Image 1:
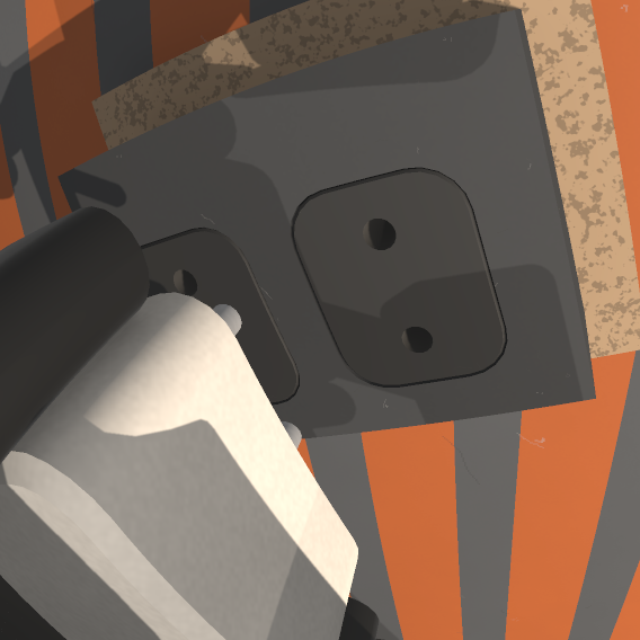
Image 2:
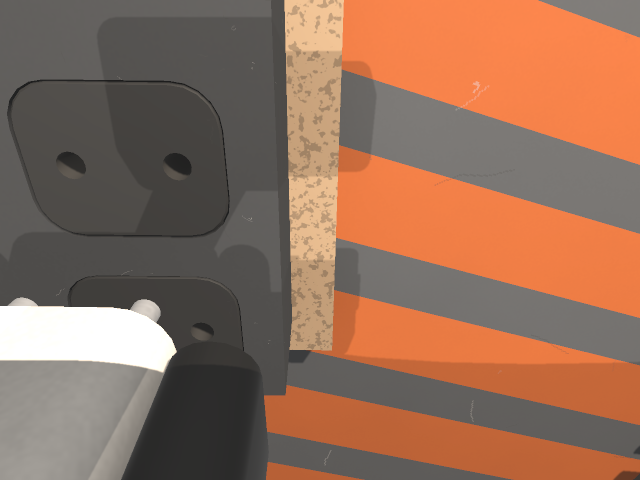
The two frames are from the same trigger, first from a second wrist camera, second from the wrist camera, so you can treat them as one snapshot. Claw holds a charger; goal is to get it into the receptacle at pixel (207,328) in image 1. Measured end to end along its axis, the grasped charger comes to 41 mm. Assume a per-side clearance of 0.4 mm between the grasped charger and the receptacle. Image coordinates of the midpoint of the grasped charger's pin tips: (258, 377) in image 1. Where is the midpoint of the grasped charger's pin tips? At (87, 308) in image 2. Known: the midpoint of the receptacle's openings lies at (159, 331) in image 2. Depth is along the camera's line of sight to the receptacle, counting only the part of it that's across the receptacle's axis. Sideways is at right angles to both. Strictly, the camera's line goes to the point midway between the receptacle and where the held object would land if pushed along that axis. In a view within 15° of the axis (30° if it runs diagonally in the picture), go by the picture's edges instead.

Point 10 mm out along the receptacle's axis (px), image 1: (181, 360)
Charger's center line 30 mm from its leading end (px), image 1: (160, 550)
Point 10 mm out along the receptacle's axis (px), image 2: (143, 364)
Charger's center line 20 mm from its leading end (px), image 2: (3, 410)
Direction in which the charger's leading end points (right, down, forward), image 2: [0.02, -0.46, 0.89]
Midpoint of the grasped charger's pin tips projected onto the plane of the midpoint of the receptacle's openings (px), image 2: (135, 243)
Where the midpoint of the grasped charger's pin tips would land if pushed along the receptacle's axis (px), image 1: (307, 301)

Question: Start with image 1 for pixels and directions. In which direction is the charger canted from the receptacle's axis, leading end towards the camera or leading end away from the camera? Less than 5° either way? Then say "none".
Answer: none

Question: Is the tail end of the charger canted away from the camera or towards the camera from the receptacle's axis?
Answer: Towards

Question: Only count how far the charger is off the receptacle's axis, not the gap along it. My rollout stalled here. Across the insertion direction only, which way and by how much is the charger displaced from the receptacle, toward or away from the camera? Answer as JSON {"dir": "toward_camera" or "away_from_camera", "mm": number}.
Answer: {"dir": "toward_camera", "mm": 19.5}

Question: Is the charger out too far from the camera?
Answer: No

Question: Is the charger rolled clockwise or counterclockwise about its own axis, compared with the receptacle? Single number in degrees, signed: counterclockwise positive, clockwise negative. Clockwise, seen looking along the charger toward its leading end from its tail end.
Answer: 1

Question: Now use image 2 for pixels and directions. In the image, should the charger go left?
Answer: No

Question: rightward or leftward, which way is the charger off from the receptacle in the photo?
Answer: leftward

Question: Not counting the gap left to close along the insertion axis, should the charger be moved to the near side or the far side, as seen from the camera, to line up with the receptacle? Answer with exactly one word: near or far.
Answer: far

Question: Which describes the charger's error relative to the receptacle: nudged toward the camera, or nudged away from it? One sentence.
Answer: It's nudged toward the camera.
